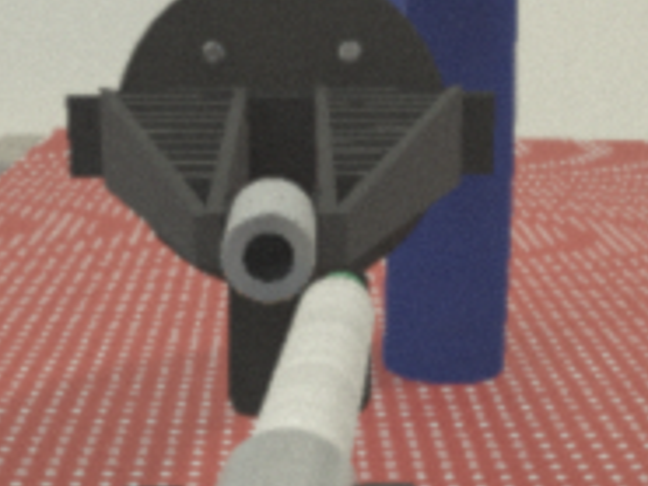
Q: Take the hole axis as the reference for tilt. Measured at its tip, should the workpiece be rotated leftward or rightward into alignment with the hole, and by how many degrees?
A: Leftward, 6°
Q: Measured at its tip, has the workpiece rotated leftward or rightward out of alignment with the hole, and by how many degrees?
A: Rightward, 6°
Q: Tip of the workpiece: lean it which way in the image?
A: Left
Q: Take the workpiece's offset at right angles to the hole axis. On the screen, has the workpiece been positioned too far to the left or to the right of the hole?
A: It has been positioned too far to the right.
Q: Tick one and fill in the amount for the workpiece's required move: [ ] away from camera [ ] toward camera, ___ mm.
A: Toward camera, 3.4 mm
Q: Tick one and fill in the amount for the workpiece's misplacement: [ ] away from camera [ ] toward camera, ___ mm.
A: Away from camera, 3.4 mm
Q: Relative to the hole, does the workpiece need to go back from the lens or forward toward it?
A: Forward toward the lens, 3.4 mm.
